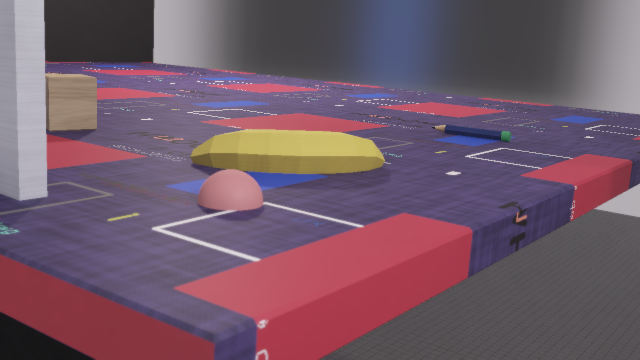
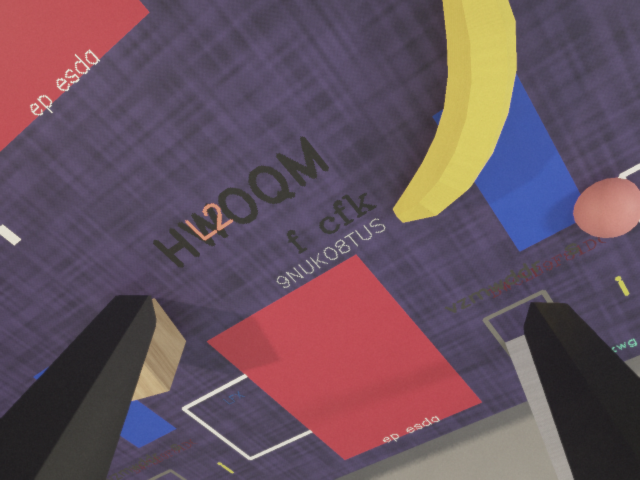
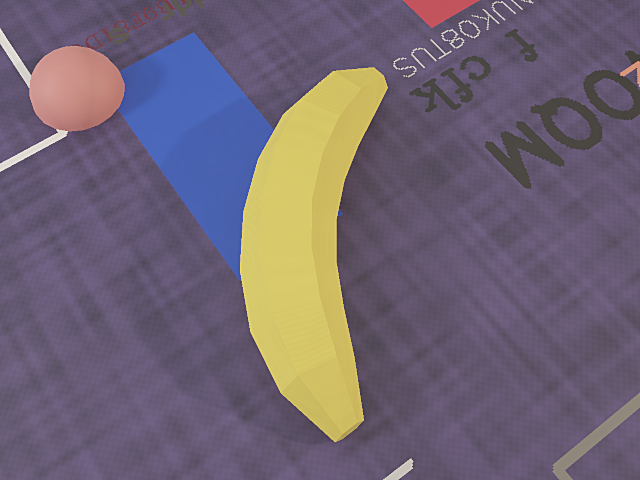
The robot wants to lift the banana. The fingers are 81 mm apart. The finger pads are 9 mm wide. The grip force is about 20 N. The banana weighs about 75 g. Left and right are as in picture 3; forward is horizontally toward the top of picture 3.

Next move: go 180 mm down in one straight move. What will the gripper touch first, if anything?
Nothing
